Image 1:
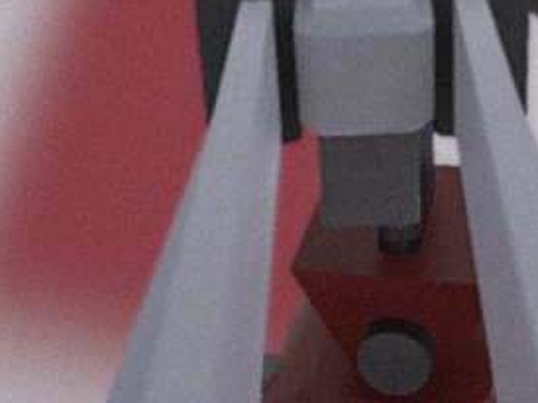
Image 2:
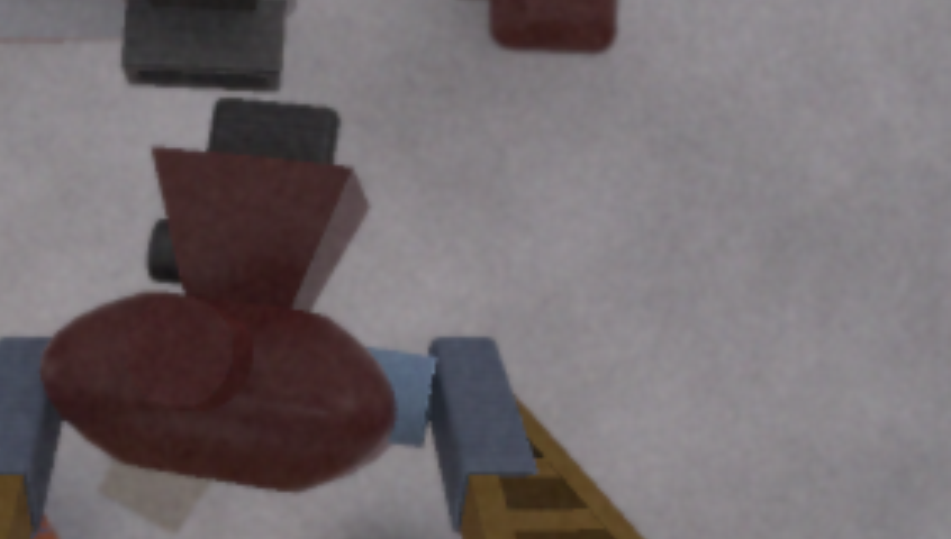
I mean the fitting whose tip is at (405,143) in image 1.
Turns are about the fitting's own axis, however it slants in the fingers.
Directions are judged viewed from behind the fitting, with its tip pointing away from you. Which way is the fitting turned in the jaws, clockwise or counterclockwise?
counterclockwise

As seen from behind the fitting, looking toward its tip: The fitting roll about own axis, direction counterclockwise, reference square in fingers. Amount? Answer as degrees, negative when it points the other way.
12
